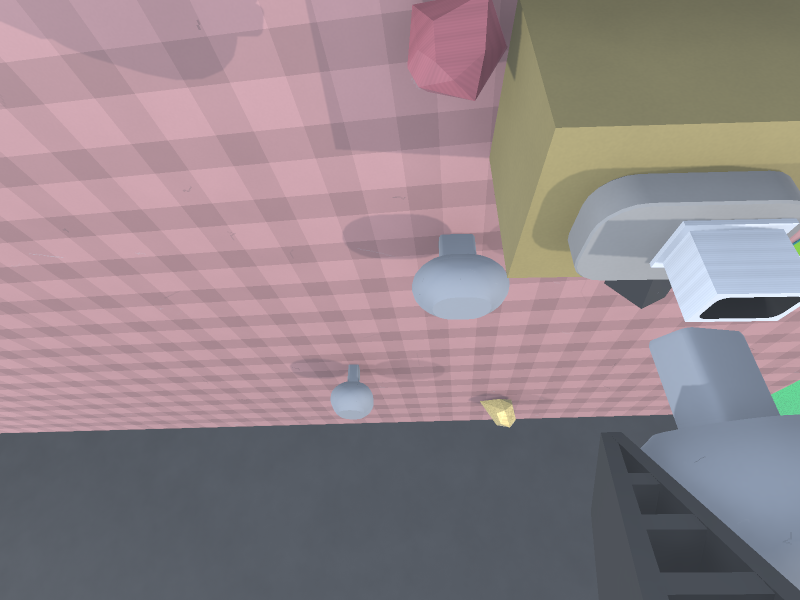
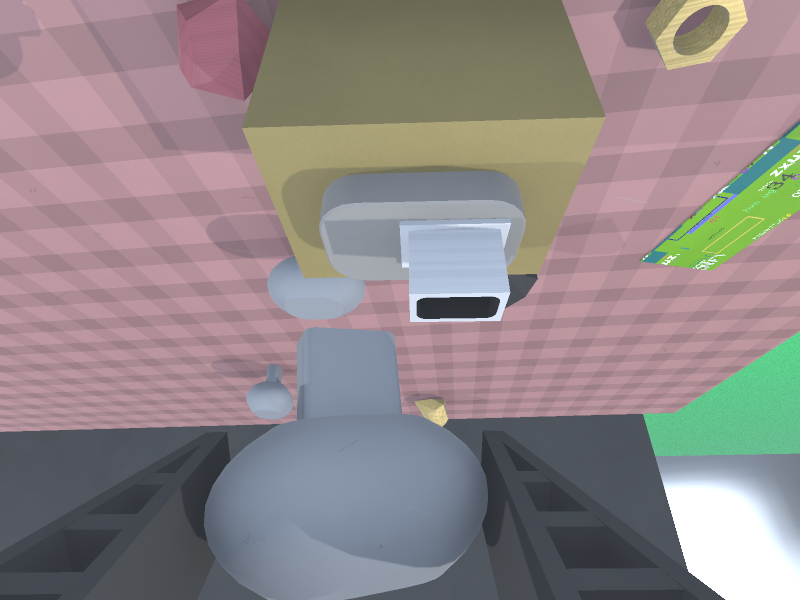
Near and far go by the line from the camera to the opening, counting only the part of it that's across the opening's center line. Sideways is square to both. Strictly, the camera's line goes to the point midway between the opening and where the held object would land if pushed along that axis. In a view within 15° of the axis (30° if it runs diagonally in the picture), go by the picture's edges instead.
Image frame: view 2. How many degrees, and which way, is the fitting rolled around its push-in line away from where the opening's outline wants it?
24.8° clockwise.

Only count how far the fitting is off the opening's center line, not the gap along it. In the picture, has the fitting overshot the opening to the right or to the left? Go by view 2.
It has overshot to the left.

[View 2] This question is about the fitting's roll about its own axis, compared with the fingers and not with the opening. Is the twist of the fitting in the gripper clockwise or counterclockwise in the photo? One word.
clockwise

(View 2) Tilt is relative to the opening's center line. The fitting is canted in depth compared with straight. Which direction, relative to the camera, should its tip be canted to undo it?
Away from the camera

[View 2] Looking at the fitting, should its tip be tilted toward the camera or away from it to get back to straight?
away

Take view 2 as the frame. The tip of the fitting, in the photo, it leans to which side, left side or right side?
left

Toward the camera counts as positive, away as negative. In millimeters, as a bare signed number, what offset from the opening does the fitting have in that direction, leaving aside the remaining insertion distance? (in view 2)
10.9

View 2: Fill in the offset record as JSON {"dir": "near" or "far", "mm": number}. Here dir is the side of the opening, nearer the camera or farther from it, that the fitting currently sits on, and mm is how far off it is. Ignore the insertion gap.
{"dir": "near", "mm": 10.9}
